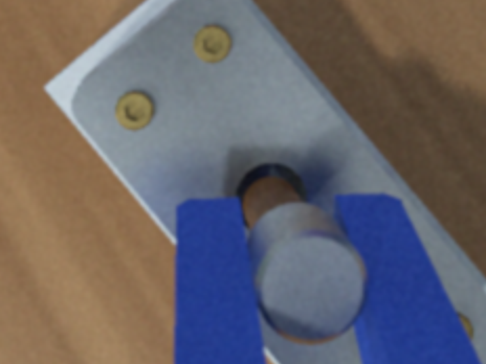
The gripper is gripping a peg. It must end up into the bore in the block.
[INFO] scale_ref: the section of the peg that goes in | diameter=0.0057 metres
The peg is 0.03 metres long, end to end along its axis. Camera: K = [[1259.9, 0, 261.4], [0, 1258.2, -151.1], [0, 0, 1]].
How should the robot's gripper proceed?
Swing the peg's back end 2.7° toward the top of the picture, pivoting on its tip. Then push it straight in.
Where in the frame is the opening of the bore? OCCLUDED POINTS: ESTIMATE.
[271, 199]
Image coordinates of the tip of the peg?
[270, 204]
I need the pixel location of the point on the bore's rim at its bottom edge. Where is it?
[271, 237]
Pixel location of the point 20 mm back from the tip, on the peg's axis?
[295, 254]
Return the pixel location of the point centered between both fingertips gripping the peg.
[286, 213]
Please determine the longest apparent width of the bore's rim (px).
75
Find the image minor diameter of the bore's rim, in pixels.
72
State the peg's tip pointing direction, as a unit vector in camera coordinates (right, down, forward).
[-0.10, 0.06, 0.99]
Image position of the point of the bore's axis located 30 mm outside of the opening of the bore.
[312, 262]
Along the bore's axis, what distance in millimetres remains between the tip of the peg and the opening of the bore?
Hard to tell when looking along the axis: probably 0 to 4 mm. A side view would help.
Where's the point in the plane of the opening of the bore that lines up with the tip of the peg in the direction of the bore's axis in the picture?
[270, 204]
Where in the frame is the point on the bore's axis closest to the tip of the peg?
[271, 200]
